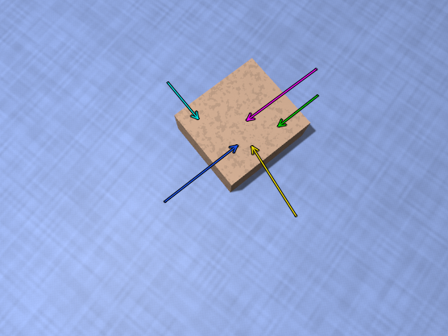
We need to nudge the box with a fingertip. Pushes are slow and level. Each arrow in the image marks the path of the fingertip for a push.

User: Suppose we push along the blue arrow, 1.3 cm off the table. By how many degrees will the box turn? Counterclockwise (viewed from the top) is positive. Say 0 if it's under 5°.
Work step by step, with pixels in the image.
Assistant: The push goes from (164, 201) to (236, 145).
In the image, it goes mostly right.
The center of mass is at (241, 125).
The push's line passes below the center of mass.
Pushing right, below the center of mass, turns it counterclockwise.
Answer: 19
